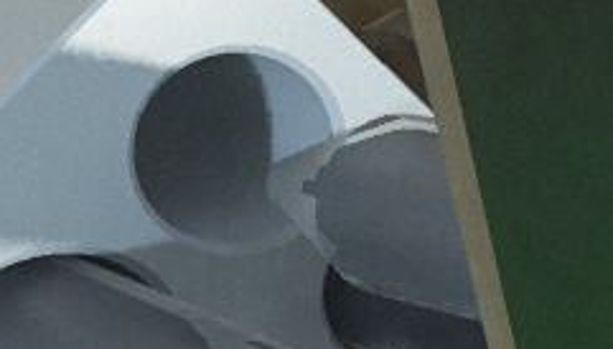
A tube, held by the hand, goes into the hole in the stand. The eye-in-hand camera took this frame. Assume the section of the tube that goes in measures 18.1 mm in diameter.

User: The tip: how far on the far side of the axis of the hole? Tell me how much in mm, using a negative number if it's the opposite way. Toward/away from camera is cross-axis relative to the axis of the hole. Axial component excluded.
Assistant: +2.7

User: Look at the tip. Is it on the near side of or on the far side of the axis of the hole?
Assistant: Far side

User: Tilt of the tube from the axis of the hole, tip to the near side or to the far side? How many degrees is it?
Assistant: 3° to the near side

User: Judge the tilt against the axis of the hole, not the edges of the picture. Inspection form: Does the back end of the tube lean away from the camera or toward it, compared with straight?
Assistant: The back end leans 3° away from the camera.

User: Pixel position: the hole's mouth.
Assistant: [245, 151]

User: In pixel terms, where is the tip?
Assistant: [288, 179]

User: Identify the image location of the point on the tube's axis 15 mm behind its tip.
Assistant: [391, 202]

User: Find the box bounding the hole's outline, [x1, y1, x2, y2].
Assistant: [138, 54, 338, 246]

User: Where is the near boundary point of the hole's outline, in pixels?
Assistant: [145, 118]

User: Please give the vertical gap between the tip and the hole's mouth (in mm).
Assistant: 4.0

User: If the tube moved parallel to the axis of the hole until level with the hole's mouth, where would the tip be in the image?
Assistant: [265, 172]

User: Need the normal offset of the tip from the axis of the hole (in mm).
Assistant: 3.0
